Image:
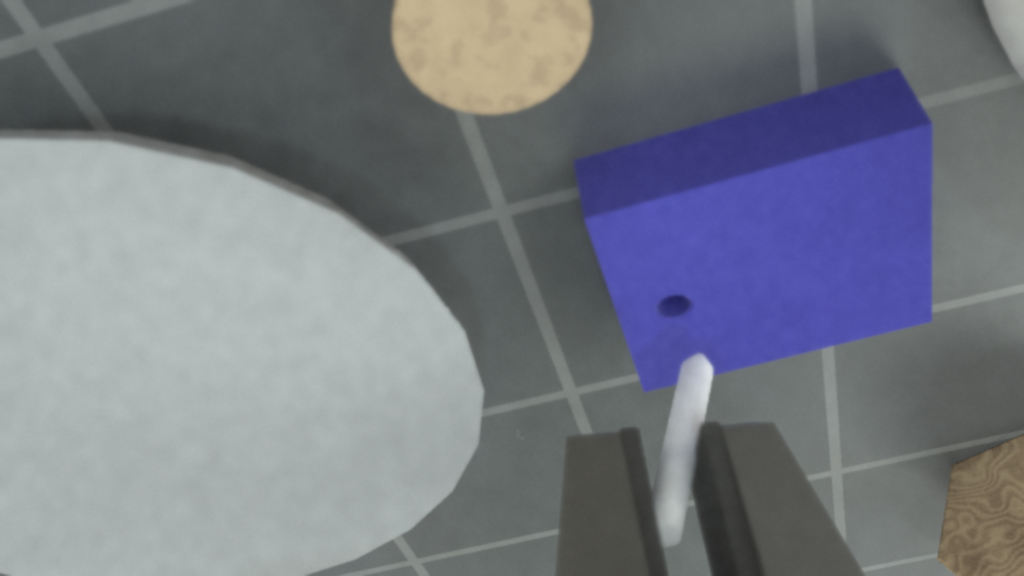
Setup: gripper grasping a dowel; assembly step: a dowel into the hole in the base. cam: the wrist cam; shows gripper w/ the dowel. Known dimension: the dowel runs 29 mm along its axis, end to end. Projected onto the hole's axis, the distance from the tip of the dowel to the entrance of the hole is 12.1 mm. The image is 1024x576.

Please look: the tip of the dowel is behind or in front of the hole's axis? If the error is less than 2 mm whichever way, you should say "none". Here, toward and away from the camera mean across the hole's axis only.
in front
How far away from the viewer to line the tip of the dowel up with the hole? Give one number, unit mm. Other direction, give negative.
3.1
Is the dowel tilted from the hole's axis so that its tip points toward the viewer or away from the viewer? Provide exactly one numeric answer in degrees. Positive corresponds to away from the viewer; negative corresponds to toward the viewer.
13
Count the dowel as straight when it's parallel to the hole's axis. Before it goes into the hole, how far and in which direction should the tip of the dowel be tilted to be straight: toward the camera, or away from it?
13° toward the camera
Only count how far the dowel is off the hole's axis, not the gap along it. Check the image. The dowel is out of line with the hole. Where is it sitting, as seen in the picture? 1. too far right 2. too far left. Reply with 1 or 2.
1
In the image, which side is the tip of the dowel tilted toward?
Right
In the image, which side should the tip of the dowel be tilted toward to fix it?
Left
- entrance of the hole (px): (674, 308)
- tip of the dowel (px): (699, 357)
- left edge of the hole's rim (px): (658, 312)
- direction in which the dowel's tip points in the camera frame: [0.27, -0.60, 0.75]
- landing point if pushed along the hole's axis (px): (681, 291)
